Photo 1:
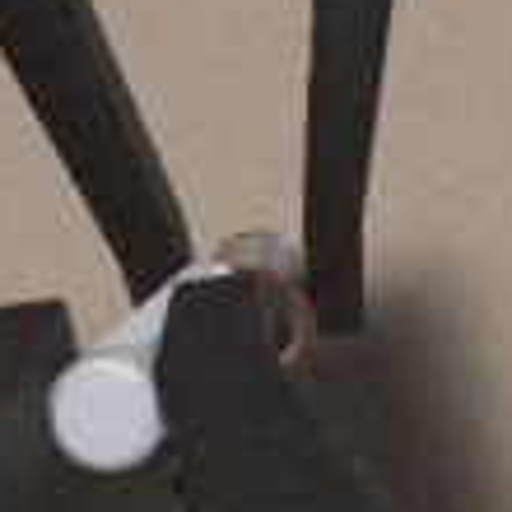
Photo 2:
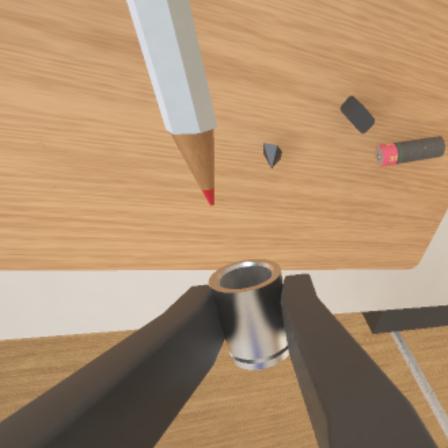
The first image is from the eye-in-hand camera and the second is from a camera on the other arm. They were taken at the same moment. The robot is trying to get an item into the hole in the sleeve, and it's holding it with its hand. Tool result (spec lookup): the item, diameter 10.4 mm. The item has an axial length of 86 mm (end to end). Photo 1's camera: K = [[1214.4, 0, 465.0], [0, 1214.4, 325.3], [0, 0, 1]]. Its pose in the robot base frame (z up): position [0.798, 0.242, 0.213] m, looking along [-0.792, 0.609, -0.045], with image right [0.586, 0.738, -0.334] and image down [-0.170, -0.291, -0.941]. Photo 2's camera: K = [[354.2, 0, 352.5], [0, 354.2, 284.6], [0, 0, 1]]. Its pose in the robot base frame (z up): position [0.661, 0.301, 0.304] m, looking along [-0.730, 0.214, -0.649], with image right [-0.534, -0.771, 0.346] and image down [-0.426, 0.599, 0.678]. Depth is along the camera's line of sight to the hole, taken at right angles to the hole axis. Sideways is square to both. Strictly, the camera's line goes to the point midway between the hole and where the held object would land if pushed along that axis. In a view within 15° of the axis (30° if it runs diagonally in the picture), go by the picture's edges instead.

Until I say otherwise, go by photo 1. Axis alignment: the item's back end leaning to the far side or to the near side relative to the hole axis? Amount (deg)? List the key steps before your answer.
Leading end at (225, 277)
50 mm back along its center line: (171, 339)
If it were straight, that would be at (193, 389)
The difference has a component of 43.1 px to the near side
At about 7.94 px/mm, that's 43.1 / 7.94 = 5.4 mm
Its back end leans asin(5.4 / 50) = 6° that way, so its leading end points to the far side
So: near side, 6°
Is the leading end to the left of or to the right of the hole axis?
left
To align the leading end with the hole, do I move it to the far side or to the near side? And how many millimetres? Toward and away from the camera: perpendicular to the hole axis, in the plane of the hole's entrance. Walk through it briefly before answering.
Photo 1: leading end at (225, 277), hole at (252, 326)
Photo 2: leading end at (212, 204), hole at (245, 274)
Let g be the gap along the axis, d the offset away from photo 1's camera, and s the offset to the right in photo 1
s ≈ -6.2 mm
In photo 1 it looks -6.8 mm out along the axis: 0.31 g + 0.95 d + 0.04 s = -6.8
In photo 2 it looks 17.9 mm out along the axis: 0.9 g + 0.36 d + 0.25 s = 17.9
Solving: g = 28.0 mm, d = -16.0 mm
So: far side, 16.0 mm
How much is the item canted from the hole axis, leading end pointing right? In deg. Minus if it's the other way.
4
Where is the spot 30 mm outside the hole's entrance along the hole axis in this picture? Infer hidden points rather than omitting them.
(242, 382)
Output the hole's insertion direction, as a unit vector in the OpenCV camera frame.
[-0.11, -0.30, 0.95]
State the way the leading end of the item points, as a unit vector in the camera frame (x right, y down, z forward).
[-0.07, -0.18, 0.98]
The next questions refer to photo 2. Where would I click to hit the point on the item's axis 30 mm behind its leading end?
(172, 56)
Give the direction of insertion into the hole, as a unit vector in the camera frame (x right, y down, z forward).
[0.05, 0.86, 0.50]
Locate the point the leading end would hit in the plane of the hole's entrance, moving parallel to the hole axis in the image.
(237, 302)
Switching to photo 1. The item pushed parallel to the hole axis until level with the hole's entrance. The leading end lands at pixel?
(237, 236)
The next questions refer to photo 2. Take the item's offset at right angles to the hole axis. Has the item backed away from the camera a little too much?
No
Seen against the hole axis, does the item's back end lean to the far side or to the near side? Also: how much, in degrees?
near side, 8°
